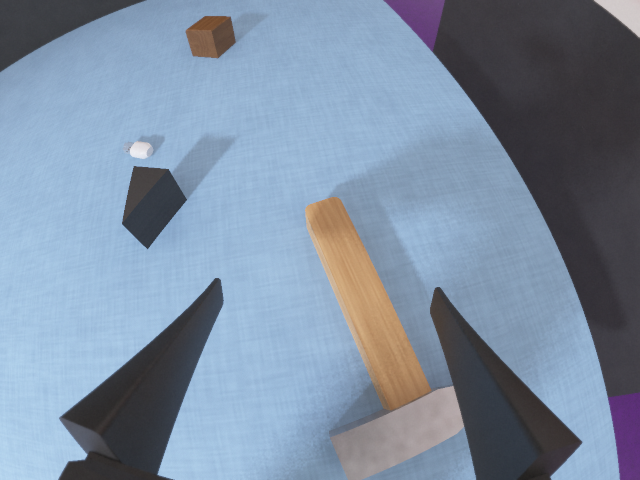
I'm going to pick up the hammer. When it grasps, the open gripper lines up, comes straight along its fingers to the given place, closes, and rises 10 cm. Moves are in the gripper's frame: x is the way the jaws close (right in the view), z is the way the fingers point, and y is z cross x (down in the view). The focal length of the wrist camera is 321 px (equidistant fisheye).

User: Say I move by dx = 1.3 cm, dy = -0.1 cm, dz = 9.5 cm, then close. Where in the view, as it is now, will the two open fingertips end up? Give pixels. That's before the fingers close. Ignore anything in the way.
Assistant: (275, 225) and (415, 231)

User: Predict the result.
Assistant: It swings in the fingers, since they grip too far from its center of mass.

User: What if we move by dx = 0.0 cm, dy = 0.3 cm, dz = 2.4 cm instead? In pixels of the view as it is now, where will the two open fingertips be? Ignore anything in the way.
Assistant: (235, 274) and (420, 281)

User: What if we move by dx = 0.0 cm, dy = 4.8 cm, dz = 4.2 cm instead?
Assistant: (248, 316) and (403, 323)

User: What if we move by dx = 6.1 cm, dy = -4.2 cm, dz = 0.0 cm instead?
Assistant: (343, 218) and (547, 229)

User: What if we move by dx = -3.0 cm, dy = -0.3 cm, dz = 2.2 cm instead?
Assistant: (187, 263) and (373, 273)

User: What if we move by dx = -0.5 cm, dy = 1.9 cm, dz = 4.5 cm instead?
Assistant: (238, 278) and (401, 285)

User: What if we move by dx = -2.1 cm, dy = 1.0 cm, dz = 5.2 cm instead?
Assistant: (218, 260) and (379, 268)

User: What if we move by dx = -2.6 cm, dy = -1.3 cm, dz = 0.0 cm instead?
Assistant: (174, 264) and (386, 275)

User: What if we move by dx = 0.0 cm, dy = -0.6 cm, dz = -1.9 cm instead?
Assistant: (209, 300) and (444, 310)
